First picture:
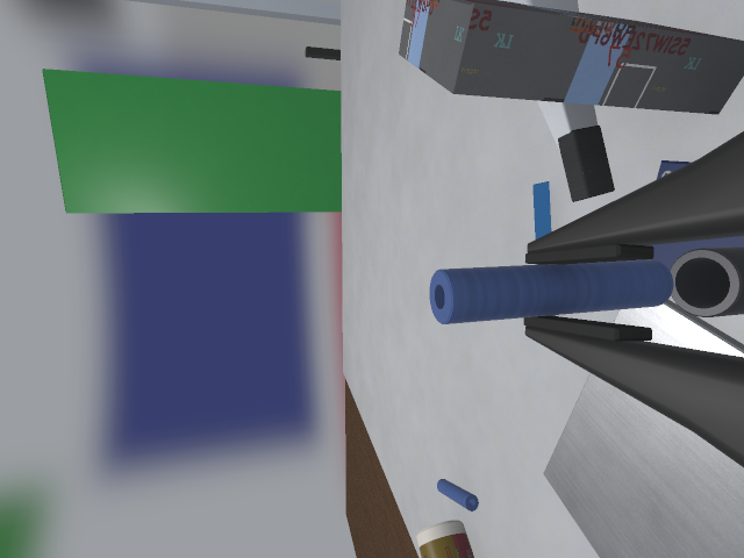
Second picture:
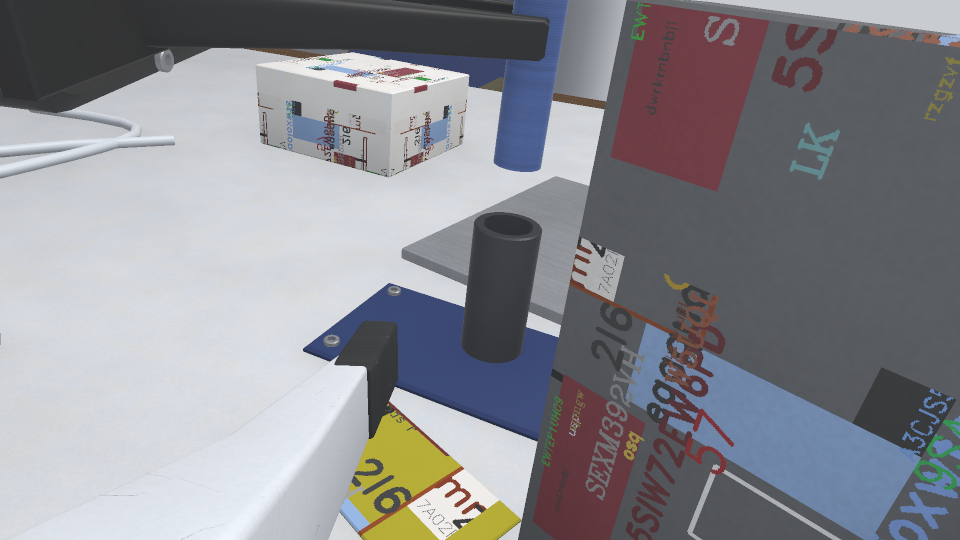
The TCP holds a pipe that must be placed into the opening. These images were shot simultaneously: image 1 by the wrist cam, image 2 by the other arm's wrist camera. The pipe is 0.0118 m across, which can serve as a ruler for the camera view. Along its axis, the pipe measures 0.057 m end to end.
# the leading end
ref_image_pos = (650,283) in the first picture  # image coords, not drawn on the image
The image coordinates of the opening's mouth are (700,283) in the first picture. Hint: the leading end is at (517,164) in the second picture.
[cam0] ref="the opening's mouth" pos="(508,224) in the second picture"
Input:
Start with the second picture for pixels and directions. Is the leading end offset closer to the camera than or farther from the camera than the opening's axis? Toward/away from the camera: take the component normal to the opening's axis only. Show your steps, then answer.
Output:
The second picture: leading end at (517,164), opening at (508,224)
The first picture: leading end at (650,283), opening at (700,283)
Let g be the gap along the axis, d the offset away from the second picture's camera, and s the offset to the right in the second picture
s ≈ 0.1 mm
In the second picture it looks 15.0 mm out along the axis: 0.92 g + 0.38 d = 15.0
In the first picture it looks -0.8 mm across the axis (down is positive): 0.99 d - 0.1 s = -0.8
Solving: g = 16.6 mm, d = -0.8 mm
So: closer
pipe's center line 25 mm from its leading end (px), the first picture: (564,288)
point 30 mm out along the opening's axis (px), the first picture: (606,289)
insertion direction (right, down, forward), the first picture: [0.97, -0.05, 0.25]
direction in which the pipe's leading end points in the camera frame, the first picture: [0.97, -0.05, 0.24]
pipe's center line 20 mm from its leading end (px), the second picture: (529,80)
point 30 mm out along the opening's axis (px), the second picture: (524,108)
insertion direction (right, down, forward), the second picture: [-0.11, 0.88, 0.46]
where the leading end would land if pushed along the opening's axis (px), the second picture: (508,226)
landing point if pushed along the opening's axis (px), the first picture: (700,279)
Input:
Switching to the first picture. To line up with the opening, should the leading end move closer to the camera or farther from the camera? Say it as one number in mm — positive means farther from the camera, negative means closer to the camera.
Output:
0.0
